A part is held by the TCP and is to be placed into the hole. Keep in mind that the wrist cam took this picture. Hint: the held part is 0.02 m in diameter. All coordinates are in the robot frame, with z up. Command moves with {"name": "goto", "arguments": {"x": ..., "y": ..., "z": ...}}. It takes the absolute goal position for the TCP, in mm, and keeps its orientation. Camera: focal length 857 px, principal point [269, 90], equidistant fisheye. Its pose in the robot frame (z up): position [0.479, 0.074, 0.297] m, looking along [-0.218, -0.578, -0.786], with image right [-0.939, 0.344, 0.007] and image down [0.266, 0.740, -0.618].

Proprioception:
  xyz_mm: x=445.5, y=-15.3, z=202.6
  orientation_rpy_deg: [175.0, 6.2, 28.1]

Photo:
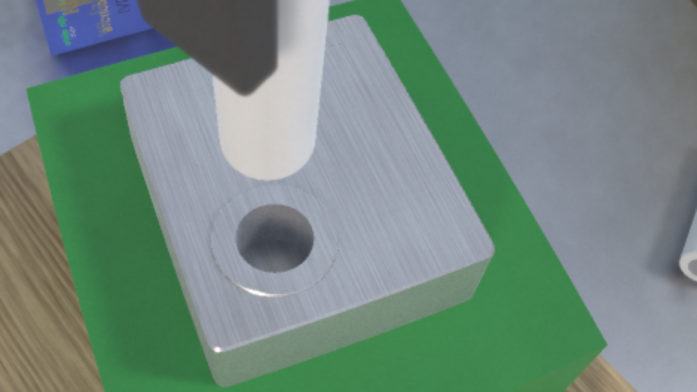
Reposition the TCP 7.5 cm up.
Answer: {"name": "goto", "arguments": {"x": 445.5, "y": -15.3, "z": 277.6}}
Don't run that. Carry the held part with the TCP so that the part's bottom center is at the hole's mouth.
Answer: {"name": "goto", "arguments": {"x": 442.6, "y": -17.1, "z": 153.2}}
